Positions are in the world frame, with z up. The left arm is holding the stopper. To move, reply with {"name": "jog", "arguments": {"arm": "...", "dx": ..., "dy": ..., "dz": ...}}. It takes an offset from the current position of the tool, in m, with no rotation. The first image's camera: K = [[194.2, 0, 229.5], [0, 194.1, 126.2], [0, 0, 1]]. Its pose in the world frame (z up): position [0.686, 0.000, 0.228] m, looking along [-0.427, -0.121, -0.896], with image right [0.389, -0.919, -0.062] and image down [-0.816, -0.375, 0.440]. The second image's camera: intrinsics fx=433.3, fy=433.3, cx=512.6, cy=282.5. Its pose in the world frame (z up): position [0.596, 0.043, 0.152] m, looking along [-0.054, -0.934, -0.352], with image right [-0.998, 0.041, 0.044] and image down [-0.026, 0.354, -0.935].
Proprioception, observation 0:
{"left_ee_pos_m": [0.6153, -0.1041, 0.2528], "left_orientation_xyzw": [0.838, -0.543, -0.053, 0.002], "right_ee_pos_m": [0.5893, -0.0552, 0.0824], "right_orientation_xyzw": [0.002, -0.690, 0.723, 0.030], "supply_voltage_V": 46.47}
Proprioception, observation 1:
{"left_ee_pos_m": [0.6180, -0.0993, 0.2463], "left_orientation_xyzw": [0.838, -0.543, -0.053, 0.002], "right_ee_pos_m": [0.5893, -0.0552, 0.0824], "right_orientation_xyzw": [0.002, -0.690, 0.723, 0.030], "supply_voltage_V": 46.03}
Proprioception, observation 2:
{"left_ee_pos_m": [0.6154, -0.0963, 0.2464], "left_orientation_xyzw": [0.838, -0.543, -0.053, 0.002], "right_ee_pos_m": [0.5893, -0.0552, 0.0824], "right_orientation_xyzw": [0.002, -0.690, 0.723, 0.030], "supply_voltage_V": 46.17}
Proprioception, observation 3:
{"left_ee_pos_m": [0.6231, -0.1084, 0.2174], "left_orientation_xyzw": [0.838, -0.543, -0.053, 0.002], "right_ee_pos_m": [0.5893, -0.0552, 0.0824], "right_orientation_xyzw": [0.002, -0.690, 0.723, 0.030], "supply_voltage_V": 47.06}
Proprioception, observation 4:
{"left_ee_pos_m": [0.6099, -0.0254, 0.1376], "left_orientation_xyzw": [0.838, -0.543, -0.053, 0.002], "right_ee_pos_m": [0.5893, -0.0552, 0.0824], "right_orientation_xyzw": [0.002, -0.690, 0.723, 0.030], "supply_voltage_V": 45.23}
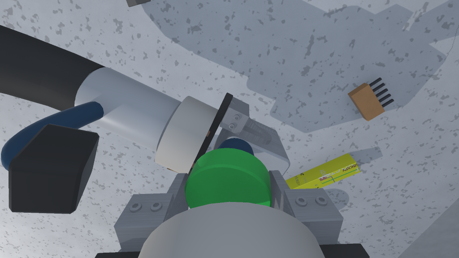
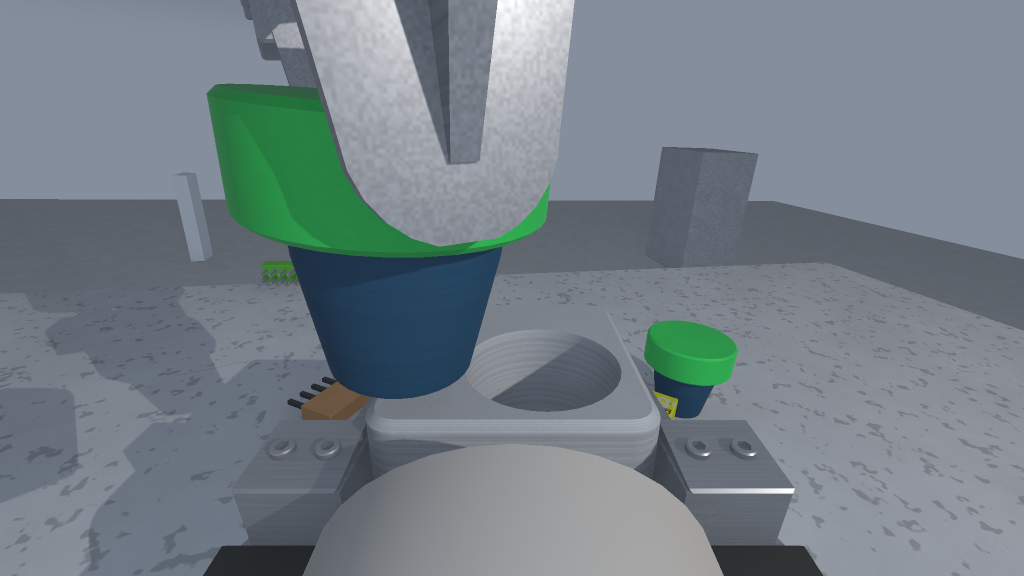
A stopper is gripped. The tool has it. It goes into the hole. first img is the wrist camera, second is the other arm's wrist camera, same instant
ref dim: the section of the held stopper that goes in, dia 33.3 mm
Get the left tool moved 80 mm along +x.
{"name": "jog", "arguments": {"arm": "left", "dx": 0.0800, "dy": 0.0000, "dz": 0.0000}}
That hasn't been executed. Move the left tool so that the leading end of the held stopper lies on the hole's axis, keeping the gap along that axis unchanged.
{"name": "jog", "arguments": {"arm": "left", "dx": -0.0273, "dy": -0.0115, "dz": 0.0010}}
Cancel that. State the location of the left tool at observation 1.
[0.6180, -0.0993, 0.2463]
